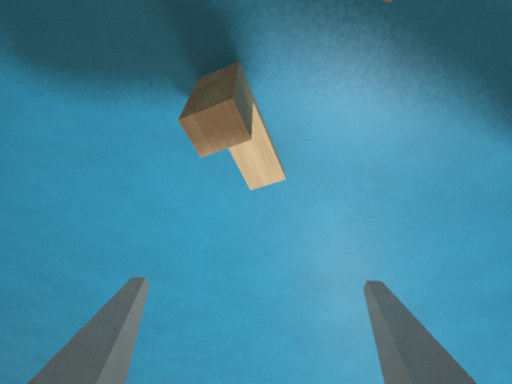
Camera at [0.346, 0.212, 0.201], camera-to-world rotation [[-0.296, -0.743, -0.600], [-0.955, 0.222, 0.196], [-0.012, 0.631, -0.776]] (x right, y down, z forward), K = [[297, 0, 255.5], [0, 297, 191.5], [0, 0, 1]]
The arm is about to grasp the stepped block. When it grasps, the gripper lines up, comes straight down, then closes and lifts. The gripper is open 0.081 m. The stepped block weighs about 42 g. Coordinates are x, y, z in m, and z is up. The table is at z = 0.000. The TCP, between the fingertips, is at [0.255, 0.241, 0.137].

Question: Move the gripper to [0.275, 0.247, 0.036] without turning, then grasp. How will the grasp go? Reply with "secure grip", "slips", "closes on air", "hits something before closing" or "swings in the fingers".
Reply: secure grip

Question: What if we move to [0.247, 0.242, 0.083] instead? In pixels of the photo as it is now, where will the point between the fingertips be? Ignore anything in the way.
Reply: [259, 202]

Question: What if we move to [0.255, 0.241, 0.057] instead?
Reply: [257, 163]

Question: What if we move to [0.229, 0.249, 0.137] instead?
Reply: [255, 319]
